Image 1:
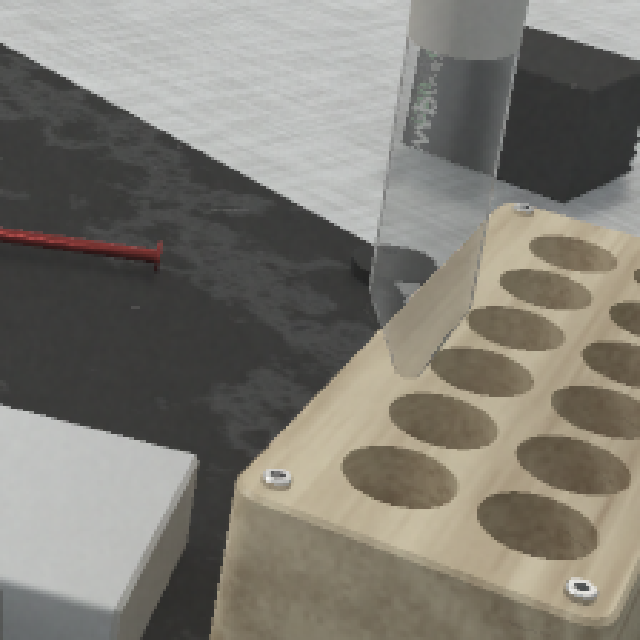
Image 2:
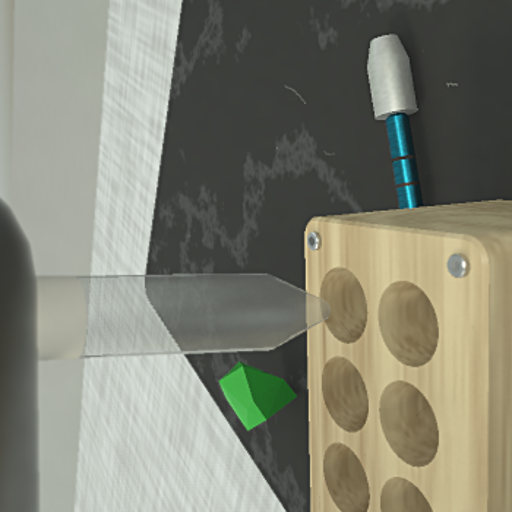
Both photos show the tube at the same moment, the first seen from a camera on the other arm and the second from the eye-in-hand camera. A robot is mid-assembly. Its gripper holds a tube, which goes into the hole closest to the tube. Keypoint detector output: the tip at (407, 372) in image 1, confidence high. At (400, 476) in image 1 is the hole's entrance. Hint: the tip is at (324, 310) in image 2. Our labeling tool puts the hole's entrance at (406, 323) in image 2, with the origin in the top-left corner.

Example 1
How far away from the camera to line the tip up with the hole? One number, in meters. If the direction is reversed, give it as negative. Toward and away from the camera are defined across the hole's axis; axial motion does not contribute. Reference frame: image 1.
0.005

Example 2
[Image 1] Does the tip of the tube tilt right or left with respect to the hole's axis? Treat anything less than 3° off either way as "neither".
neither

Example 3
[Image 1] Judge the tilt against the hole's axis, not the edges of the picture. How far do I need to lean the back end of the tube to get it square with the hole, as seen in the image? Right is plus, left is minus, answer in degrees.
2°

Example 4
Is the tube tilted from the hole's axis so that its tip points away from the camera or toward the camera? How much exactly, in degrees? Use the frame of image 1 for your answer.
5° away
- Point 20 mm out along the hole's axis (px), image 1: (425, 355)
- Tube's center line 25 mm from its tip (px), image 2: (206, 313)
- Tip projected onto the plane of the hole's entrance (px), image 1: (383, 489)
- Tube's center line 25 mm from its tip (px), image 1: (434, 214)
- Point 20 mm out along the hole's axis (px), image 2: (319, 336)
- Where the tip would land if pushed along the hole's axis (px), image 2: (409, 298)
